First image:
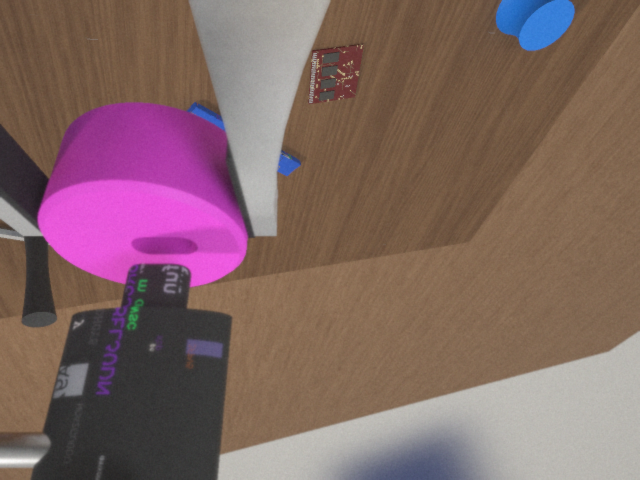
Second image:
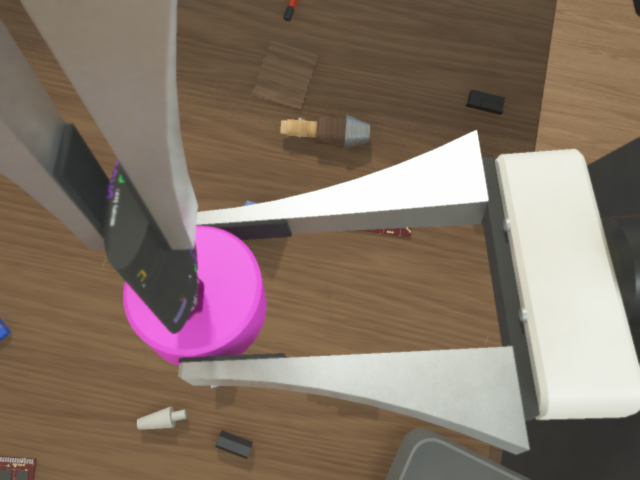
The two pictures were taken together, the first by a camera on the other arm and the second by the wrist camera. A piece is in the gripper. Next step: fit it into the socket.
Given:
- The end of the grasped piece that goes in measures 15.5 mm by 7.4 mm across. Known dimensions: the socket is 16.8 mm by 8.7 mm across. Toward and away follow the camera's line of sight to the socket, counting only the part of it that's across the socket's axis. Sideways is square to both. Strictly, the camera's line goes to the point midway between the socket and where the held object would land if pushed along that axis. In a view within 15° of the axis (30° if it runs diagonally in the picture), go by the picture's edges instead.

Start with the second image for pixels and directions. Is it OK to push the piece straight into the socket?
Yes. It's lined up and straight, so push it straight in.
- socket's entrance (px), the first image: (164, 246)
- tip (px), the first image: (160, 270)
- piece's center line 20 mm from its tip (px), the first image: (147, 347)
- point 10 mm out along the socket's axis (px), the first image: (158, 280)
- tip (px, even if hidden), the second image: (187, 291)
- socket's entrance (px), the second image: (191, 298)
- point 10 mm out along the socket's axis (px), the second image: (185, 289)
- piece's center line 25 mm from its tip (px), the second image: (170, 264)
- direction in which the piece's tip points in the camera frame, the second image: [-0.01, 0.43, 0.90]
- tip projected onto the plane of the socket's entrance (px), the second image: (191, 298)
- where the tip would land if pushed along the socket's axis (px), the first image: (164, 246)
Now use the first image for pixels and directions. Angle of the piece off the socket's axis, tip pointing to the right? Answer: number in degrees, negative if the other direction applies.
0.0
